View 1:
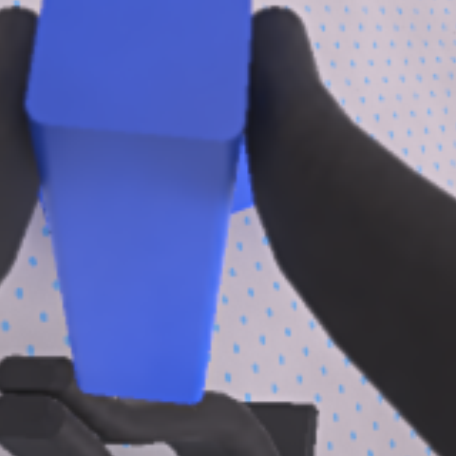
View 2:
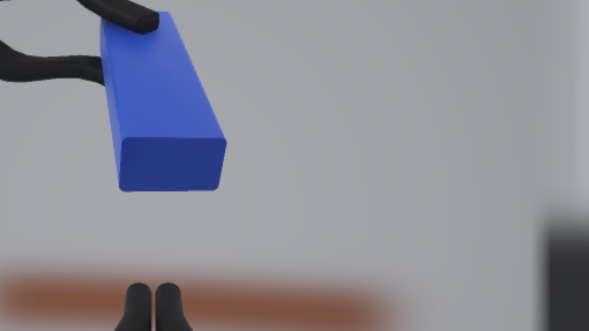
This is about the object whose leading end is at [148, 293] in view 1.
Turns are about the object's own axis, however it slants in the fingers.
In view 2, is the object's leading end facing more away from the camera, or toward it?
Toward
